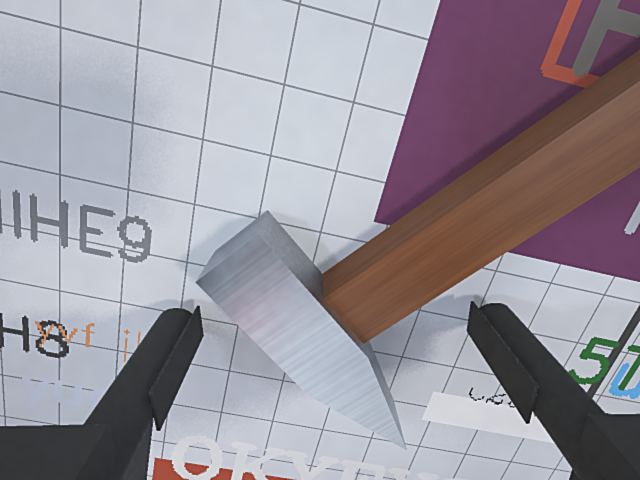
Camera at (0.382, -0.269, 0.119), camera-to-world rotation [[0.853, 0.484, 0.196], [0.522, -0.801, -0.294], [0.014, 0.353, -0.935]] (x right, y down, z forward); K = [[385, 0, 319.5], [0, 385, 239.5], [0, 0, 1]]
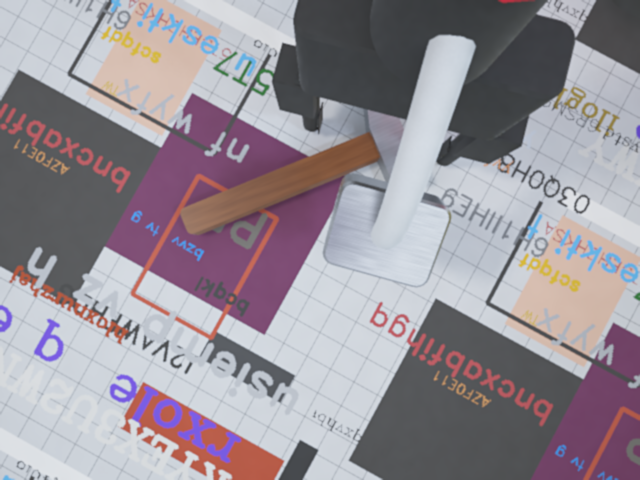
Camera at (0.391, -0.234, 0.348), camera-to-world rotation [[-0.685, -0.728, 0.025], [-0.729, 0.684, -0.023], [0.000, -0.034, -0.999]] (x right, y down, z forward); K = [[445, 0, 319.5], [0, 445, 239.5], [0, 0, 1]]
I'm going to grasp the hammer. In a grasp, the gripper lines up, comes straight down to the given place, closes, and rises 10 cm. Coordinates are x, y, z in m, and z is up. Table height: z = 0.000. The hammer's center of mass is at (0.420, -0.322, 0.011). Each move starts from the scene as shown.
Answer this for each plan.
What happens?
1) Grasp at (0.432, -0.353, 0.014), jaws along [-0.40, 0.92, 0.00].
A finger hits the hammer on the way in.
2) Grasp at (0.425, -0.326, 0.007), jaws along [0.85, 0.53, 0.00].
It's held firmly, and lifts cleanly.
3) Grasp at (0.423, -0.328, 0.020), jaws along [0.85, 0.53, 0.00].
It's held firmly, and lifts cleanly.
